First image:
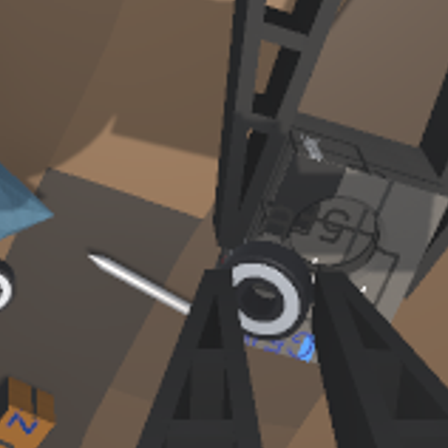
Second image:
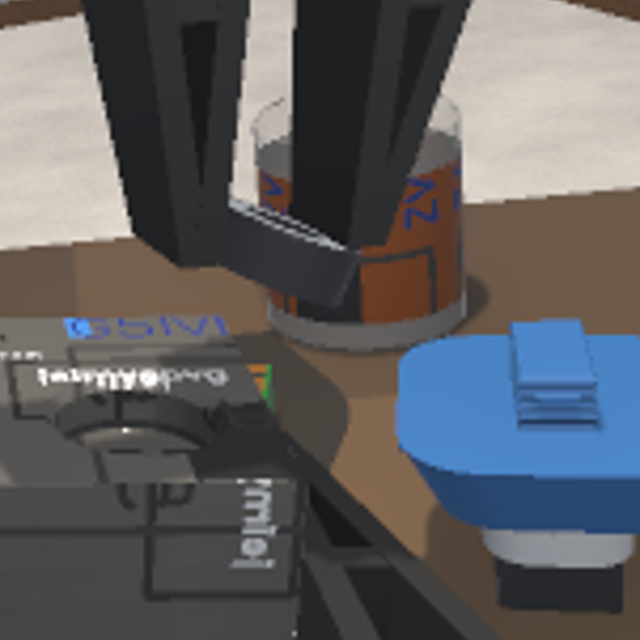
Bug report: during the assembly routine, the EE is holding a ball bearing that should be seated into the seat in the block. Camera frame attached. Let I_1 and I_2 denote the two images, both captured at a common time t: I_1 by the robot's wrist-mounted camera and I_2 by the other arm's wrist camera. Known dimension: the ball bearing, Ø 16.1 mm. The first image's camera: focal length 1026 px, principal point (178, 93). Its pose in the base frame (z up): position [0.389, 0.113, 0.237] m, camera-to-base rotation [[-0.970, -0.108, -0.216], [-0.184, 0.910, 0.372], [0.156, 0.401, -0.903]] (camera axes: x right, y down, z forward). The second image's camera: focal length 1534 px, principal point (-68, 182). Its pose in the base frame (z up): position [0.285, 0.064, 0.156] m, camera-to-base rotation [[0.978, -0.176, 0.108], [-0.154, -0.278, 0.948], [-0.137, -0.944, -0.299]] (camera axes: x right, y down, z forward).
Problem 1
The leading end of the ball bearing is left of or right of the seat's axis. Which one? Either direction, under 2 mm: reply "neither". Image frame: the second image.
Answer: Right
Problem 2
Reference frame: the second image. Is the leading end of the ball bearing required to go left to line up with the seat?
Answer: Yes
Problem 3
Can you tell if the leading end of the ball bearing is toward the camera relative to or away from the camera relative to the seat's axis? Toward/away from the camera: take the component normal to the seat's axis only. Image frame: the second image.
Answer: Away
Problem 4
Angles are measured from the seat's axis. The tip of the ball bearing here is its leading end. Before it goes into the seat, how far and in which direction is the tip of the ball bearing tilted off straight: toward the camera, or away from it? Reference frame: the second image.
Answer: 12° toward the camera
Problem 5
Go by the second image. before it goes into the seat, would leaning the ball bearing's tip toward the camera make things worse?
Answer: yes
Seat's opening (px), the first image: (336, 241)
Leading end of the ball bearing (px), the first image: (268, 282)
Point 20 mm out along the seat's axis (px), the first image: (356, 303)
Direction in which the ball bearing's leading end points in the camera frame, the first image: [0.35, -0.35, 0.87]
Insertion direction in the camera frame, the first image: [-0.03, -0.37, 0.93]
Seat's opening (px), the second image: (135, 414)
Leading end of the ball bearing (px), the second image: (263, 274)
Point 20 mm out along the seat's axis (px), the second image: (143, 227)
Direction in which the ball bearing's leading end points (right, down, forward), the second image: [-0.35, 0.93, 0.15]
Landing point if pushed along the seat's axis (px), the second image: (255, 394)
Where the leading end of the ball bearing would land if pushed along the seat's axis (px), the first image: (260, 242)
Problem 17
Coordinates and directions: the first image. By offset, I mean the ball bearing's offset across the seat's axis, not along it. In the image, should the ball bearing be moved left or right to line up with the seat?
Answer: Right
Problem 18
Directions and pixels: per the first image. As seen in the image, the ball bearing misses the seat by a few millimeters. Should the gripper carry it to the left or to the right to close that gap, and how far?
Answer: To the right, 13.3 mm
